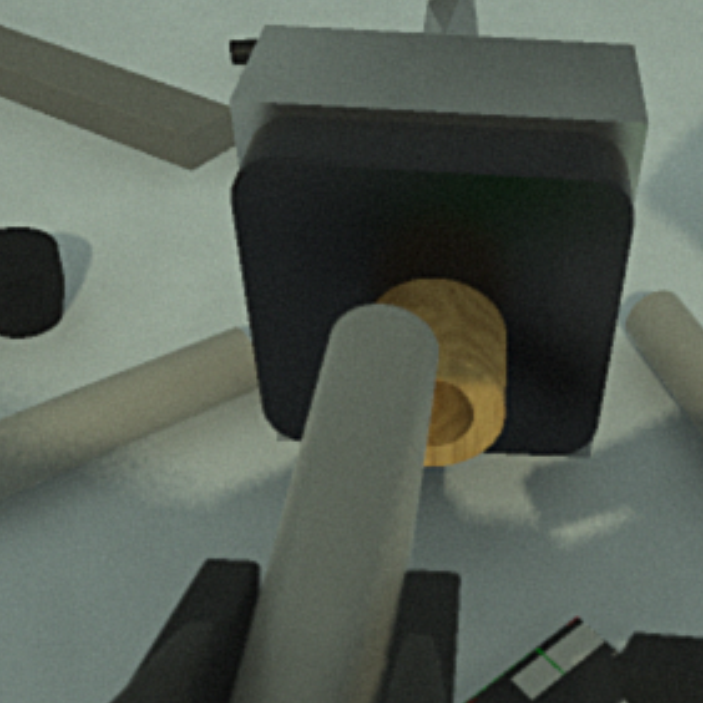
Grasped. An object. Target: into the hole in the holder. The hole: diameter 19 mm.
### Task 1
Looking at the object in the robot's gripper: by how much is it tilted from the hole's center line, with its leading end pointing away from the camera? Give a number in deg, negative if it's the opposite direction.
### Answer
1

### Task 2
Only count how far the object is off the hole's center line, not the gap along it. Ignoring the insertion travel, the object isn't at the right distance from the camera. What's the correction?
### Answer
Move it farther from the camera.

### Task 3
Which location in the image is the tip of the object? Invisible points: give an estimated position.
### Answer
[384, 349]

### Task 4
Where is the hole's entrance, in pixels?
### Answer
[427, 413]

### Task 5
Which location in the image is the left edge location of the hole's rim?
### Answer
[382, 407]

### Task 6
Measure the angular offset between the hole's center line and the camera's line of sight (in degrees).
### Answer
42

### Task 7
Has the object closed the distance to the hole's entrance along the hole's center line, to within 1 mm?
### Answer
no

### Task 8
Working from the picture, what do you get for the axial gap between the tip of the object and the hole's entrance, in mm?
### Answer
18.9

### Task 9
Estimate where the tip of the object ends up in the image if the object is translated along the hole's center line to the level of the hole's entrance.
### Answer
[394, 285]
